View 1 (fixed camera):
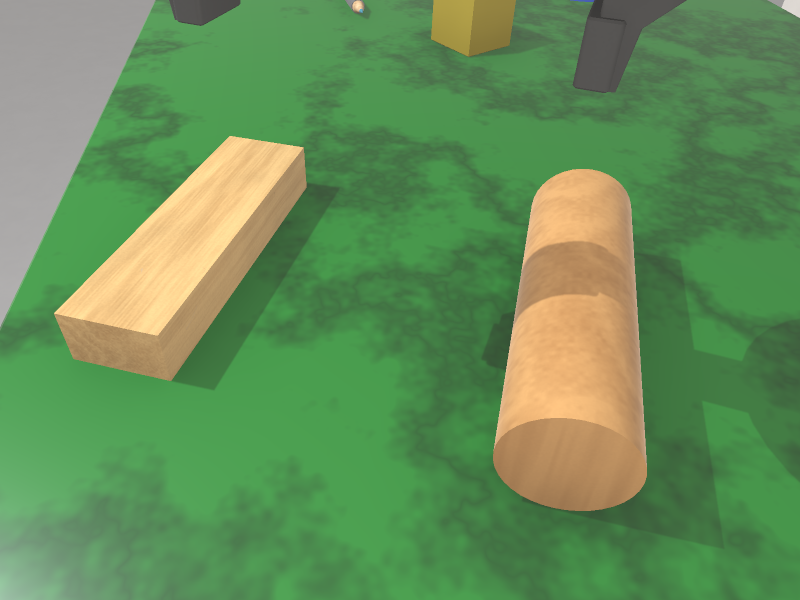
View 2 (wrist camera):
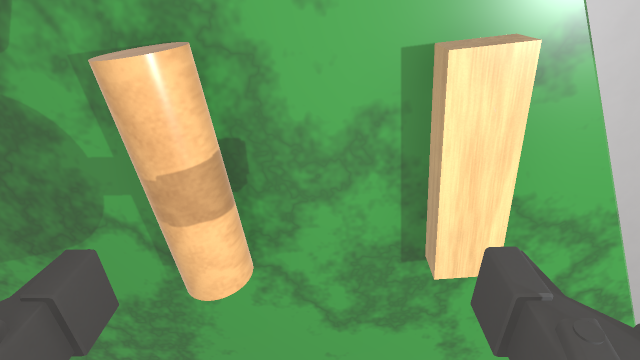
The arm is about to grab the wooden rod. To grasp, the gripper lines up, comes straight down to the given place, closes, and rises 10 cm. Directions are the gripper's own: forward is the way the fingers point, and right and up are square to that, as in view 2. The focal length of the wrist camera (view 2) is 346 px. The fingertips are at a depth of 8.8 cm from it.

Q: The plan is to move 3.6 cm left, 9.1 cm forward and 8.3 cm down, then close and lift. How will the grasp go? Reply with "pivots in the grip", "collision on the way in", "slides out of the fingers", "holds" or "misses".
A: holds
